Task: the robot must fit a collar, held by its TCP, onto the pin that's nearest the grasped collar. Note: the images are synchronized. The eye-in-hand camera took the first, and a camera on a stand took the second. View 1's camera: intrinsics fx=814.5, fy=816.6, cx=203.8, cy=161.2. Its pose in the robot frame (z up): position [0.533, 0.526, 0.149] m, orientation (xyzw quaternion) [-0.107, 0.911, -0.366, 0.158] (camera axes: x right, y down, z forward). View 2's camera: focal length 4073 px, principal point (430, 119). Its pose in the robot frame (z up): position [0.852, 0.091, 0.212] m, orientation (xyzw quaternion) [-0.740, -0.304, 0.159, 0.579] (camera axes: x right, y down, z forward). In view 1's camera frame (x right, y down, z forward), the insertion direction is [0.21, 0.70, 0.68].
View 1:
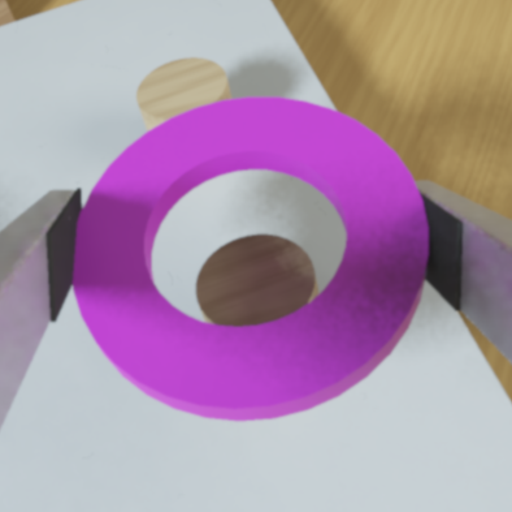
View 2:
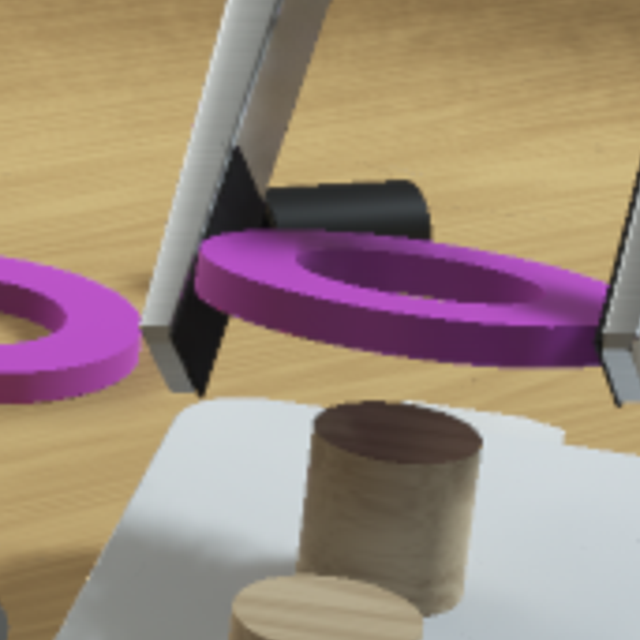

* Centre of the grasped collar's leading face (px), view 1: (247, 250)
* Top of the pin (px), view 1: (254, 280)
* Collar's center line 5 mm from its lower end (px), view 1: (243, 232)
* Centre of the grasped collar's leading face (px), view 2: (414, 317)
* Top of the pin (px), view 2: (397, 432)
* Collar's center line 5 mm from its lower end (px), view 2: (420, 276)
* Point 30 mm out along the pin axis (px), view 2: (427, 193)
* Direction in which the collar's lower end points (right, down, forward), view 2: [-0.14, 0.98, 0.13]
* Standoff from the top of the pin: 13 mm
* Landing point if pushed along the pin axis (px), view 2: (402, 420)
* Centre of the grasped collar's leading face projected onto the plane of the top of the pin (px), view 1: (261, 300)

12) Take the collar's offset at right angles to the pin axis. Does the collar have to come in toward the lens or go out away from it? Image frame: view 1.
out

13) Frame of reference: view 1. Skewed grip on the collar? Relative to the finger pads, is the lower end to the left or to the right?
Right

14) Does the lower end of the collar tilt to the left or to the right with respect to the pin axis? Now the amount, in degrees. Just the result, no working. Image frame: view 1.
0 degrees

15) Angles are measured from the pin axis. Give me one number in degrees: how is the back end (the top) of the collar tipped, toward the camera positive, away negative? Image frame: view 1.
+9°

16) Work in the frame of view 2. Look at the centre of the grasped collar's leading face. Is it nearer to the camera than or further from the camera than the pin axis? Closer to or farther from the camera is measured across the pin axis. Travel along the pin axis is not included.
Further
